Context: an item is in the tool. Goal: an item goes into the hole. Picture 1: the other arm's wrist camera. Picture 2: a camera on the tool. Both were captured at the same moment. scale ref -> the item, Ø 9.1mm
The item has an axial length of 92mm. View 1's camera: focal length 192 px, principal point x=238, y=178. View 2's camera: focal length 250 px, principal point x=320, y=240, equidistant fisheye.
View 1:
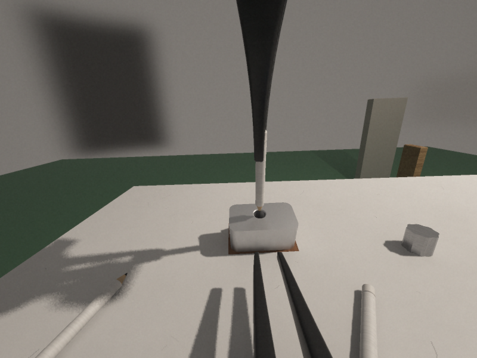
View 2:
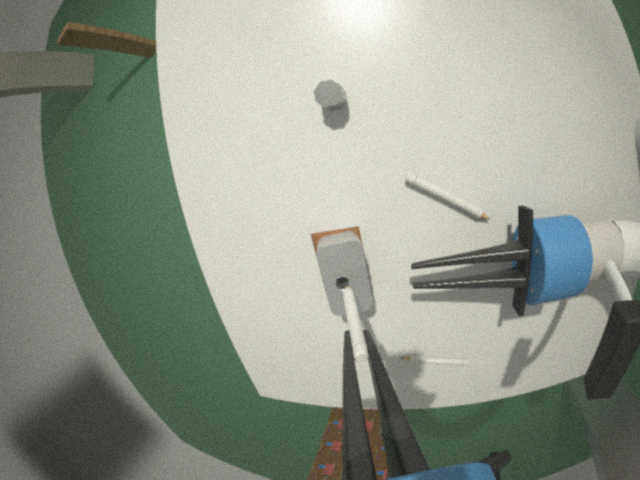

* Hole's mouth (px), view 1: x=259, y=213
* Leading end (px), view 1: x=259, y=211
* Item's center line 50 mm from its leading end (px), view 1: x=260, y=173
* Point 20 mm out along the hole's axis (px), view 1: x=260, y=199
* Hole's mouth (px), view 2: x=342, y=283
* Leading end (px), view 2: x=346, y=286
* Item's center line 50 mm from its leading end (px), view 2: x=353, y=318
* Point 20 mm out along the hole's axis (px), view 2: x=344, y=294
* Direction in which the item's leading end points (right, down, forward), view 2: [0.00, -0.29, 0.96]
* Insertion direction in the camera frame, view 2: [0.04, -0.28, 0.96]
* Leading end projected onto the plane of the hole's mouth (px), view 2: x=346, y=283
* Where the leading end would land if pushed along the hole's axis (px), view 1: x=259, y=215

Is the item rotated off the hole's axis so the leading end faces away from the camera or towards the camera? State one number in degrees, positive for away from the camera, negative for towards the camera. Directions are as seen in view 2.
-1

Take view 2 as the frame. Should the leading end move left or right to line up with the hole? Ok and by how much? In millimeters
Left, 3.1 mm

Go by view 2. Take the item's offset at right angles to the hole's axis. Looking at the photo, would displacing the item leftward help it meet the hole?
Yes
